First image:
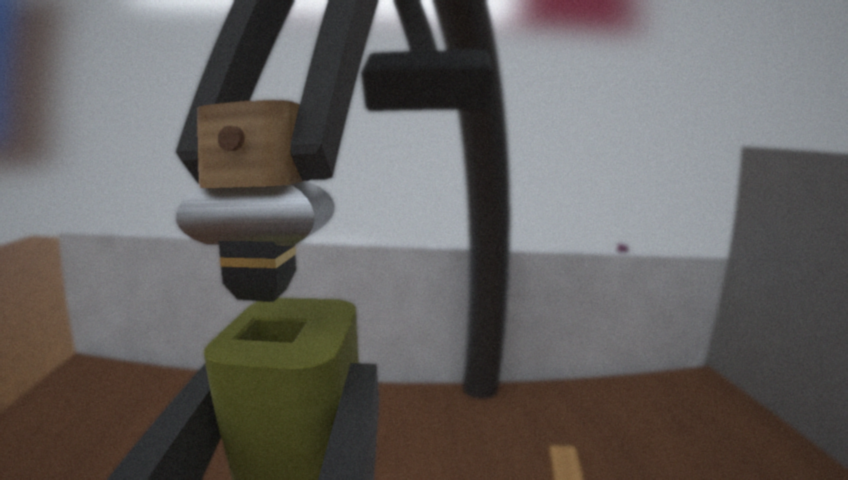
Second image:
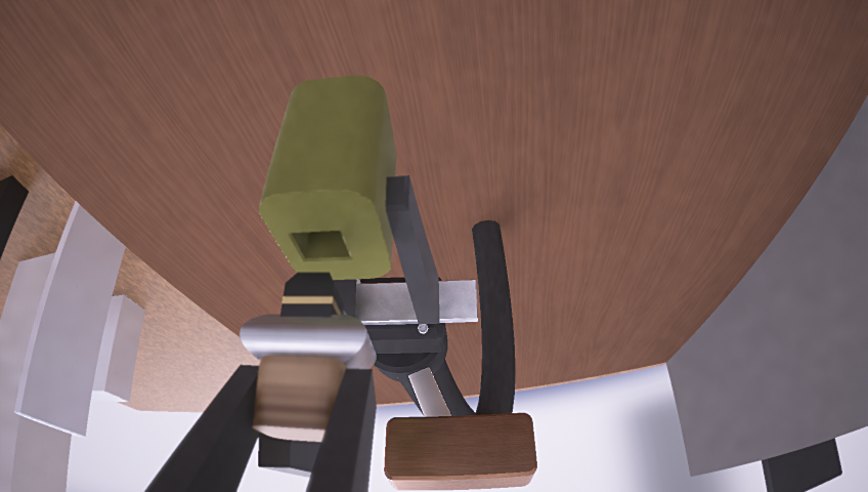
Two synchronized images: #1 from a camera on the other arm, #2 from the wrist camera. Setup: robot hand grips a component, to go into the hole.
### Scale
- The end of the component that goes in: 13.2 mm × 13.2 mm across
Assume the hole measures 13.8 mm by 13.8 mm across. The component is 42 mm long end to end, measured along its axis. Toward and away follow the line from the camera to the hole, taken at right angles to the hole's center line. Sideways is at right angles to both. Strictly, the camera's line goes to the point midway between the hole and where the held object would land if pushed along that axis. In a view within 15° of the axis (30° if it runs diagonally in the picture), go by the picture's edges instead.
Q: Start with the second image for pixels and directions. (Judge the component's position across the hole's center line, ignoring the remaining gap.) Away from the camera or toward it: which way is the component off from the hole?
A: away

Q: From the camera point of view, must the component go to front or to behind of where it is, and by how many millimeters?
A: To front, 2.4 mm

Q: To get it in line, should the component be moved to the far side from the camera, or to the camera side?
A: To the camera side, 2.4 mm.

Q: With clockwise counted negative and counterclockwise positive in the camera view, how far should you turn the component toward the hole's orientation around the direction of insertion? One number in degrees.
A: +3°

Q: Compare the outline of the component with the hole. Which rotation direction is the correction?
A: Counterclockwise
